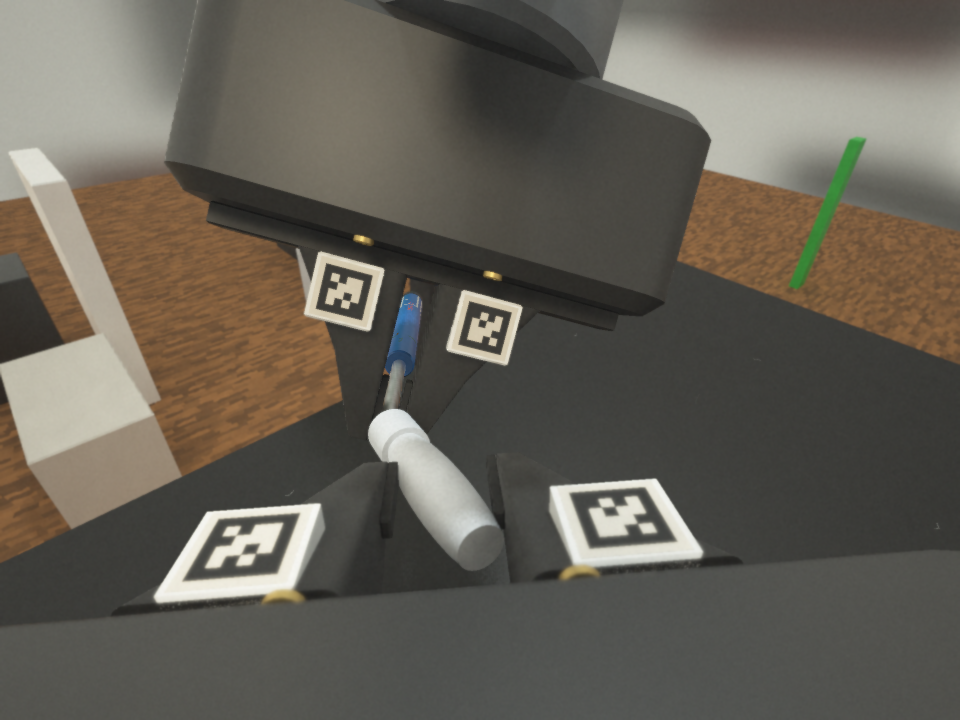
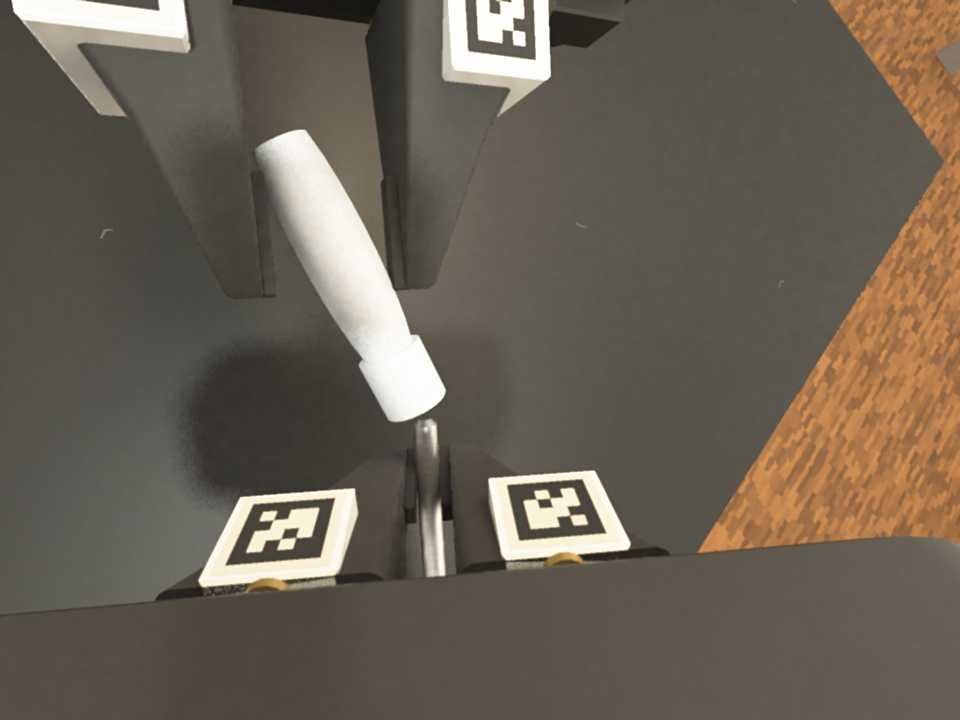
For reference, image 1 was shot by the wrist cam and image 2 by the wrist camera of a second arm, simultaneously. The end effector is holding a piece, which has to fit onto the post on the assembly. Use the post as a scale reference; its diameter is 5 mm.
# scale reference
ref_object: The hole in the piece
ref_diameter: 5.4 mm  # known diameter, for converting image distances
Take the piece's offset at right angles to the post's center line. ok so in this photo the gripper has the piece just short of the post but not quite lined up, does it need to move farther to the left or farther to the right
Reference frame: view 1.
farther to the left
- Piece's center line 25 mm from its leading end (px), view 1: [425, 475]
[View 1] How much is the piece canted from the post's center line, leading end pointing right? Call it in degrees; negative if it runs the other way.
-22
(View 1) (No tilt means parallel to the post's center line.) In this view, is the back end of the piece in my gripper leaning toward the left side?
No
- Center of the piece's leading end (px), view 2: [417, 404]
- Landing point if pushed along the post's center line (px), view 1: [392, 423]
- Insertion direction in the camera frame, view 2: [0.05, 0.99, 0.16]
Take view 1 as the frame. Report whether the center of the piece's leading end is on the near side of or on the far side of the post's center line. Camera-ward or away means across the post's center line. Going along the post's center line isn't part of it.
Near side
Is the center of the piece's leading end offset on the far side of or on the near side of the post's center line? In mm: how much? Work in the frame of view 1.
3.8 mm to the near side
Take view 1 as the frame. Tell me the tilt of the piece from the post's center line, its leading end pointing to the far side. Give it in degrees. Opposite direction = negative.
7
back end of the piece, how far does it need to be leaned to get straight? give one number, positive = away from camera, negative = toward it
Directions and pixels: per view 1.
+7°
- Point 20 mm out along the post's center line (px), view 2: [418, 322]
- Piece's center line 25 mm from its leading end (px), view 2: [357, 290]
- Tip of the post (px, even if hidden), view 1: [385, 434]
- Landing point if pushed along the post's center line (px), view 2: [418, 424]
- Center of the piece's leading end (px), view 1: [390, 430]
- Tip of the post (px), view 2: [424, 418]
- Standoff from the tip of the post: 4.0 mm
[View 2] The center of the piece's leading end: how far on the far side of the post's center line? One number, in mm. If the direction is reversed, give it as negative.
-3.8
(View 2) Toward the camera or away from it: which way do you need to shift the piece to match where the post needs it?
Away
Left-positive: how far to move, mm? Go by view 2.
-1.3 mm
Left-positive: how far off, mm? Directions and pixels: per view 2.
1.3 mm
